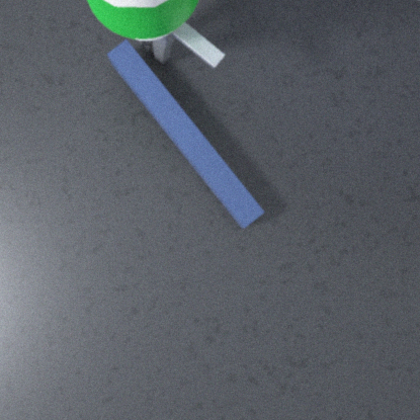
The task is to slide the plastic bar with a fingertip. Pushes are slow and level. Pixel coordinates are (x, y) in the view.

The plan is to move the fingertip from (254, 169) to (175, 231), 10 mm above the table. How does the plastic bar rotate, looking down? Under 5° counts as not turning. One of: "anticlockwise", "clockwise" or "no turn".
clockwise
